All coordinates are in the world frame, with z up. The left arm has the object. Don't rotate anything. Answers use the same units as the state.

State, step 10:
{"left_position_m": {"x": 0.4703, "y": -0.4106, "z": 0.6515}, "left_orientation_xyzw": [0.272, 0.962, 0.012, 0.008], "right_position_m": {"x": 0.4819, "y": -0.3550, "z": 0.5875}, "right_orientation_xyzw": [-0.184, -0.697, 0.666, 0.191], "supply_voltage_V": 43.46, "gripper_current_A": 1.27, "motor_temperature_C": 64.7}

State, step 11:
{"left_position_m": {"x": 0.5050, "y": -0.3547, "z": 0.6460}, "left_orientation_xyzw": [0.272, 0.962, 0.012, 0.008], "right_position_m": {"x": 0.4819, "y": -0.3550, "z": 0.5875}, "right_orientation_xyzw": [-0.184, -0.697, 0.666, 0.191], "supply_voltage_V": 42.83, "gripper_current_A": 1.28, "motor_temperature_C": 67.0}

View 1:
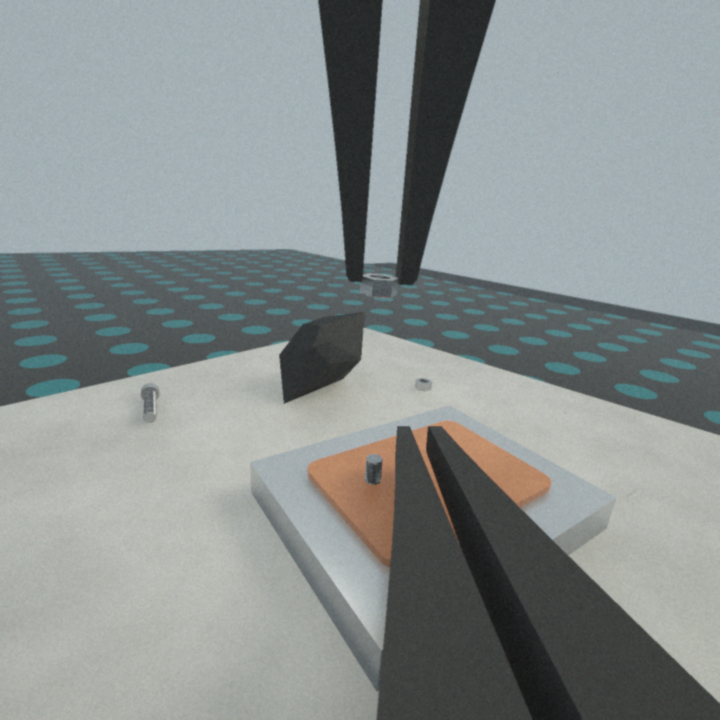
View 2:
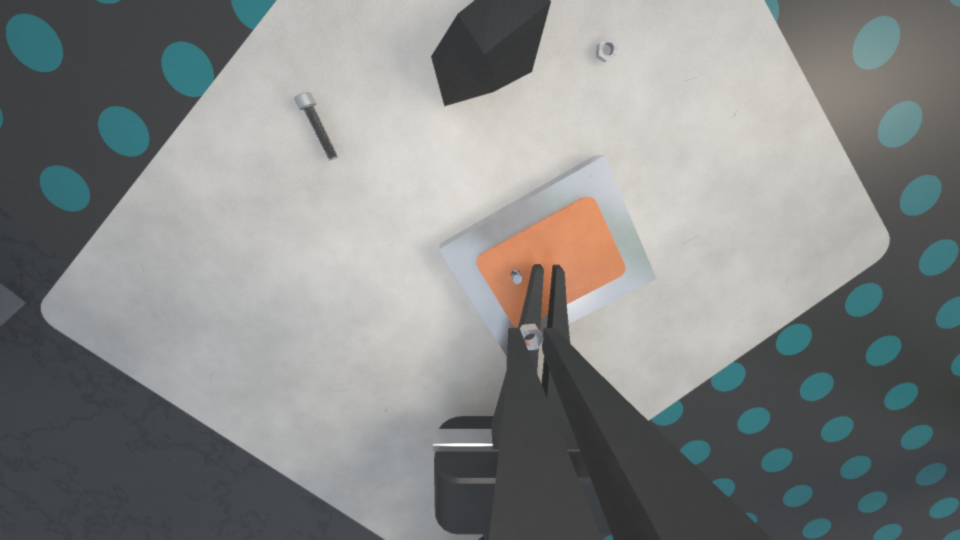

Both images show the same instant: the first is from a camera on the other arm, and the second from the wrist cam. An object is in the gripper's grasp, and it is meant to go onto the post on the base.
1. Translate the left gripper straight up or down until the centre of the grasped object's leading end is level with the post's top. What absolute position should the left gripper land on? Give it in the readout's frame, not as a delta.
{"x": 0.5050, "y": -0.3547, "z": 0.5879}

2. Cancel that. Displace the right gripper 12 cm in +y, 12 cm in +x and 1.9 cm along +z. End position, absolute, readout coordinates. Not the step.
{"x": 0.6019, "y": -0.2350, "z": 0.6065}
